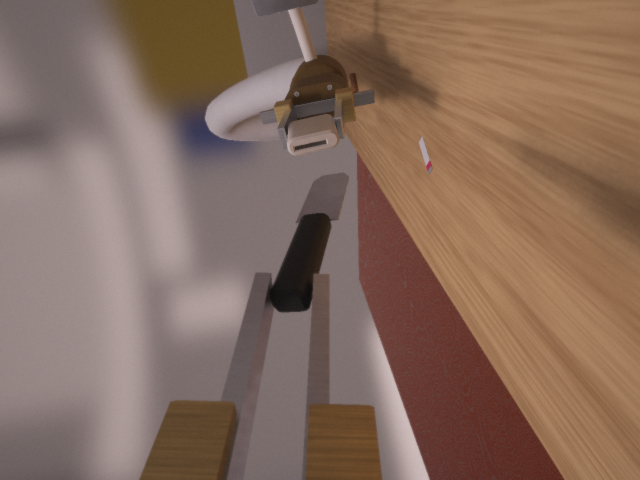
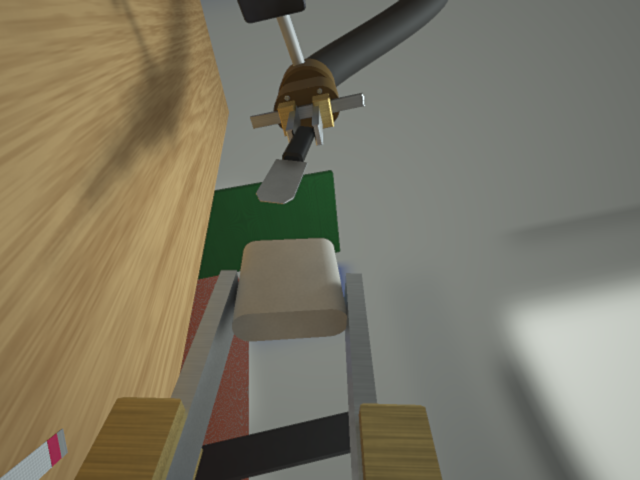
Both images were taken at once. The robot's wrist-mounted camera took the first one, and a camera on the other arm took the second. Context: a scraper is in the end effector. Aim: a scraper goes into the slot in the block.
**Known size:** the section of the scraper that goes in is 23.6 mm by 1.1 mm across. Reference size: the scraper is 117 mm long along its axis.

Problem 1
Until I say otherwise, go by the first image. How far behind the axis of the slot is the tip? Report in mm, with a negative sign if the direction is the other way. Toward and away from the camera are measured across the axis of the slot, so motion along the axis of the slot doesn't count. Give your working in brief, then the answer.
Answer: The first image: tip at [332, 174], slot at [310, 145]
The second image: tip at [271, 202], slot at [294, 251]
Let g be the gap along the axis, d the offset away from the first image's camera, and s the offset to the right in the first image
s ≈ 12.6 mm
In the first image it looks 19.6 mm out along the axis: 0.34 g + 0.94 d - 0.06 s = 19.6
In the second image it looks 30.2 mm out along the axis: 0.61 g - 0.79 d - 0.04 s = 30.2
Solving: g = 53.4 mm, d = 2.3 mm
So: +2.3
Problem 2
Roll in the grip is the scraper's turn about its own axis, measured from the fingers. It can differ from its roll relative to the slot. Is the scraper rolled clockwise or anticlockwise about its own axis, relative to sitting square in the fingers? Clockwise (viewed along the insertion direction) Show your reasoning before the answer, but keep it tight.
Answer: Across its tip, its midline runs from [322, 176] to [343, 172]
Square in the fingers, that would run from [322, 173] to [343, 175]
So it's rolled about 14° anticlockwise
So: Anticlockwise
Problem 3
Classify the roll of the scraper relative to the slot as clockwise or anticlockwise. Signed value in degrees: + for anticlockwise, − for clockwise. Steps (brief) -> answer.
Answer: Across its tip, its midline runs from [322, 176] to [343, 172]
Matched to the slot, that would run from [322, 175] to [343, 173]
So it's rolled about 2° anticlockwise
So: +2
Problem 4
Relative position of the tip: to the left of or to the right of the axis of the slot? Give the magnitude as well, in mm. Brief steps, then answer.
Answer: Tip at [332, 174], slot at [310, 145]
Gap along the axis ≈ 53.4 mm
Pushed straight in, it lands at [326, 145]
Its miss has a component of 16.0 px to the right
Scale that way ≈ 1.27 px/mm
Offset = 16.0 / 1.27 = 12.6 mm
So: 12.6 mm right
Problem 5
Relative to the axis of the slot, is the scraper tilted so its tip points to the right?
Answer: Yes
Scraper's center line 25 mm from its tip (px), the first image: [326, 192]
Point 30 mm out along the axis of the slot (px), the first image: [312, 160]
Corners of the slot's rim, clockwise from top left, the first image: [294, 147], [326, 140], [326, 144], [295, 150]
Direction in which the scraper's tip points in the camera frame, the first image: [0.18, -0.58, 0.79]
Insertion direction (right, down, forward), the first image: [-0.06, -0.58, 0.81]
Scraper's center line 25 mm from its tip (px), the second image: [281, 182]
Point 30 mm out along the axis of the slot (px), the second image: [293, 217]
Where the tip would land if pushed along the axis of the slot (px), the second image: [268, 257]
